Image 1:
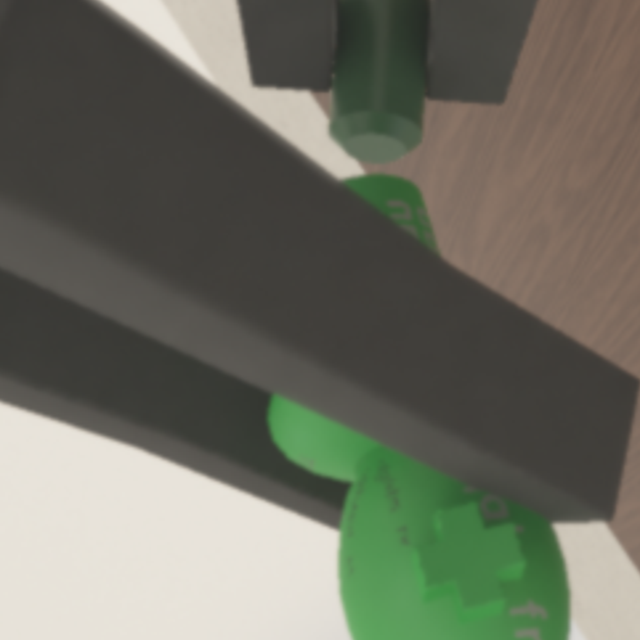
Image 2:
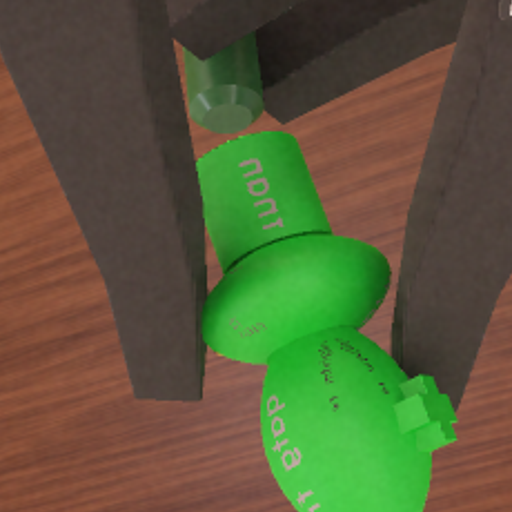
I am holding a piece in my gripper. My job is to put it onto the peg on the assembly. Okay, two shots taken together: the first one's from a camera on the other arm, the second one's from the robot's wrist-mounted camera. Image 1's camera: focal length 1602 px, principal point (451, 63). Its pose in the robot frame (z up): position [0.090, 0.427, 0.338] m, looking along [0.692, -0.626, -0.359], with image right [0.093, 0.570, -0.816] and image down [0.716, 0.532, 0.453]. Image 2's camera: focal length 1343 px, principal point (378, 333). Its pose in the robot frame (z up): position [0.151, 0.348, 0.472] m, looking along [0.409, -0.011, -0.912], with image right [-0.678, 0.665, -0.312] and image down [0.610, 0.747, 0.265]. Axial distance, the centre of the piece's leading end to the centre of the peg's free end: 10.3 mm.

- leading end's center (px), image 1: (351, 212)
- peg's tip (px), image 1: (374, 149)
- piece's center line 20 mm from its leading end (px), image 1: (393, 365)
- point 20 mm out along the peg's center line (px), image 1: (363, 301)
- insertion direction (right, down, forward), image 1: [0.04, -0.86, 0.52]
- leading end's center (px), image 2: (242, 158)
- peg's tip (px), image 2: (227, 119)
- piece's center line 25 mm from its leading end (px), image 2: (299, 310)
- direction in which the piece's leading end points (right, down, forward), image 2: [-0.35, -0.91, 0.23]
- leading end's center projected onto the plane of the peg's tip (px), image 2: (236, 103)
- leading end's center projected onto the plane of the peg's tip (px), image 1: (357, 135)

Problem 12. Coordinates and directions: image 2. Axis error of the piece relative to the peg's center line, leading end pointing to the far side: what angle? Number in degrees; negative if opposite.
-13

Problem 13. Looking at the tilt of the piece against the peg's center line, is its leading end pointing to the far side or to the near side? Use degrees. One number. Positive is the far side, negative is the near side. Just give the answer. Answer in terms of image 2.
-13

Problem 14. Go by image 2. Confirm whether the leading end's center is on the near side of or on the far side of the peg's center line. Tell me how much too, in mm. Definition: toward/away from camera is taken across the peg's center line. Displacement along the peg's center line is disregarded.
3.6 mm to the near side

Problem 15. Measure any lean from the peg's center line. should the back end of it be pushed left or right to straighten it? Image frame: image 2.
left

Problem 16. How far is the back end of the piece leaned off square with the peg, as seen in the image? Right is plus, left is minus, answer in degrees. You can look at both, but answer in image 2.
13°

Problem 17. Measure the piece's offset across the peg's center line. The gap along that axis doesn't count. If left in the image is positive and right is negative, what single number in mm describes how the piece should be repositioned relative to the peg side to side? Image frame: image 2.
+1.6 mm

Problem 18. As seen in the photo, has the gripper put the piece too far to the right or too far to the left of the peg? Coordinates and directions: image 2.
It has put it too far to the right.
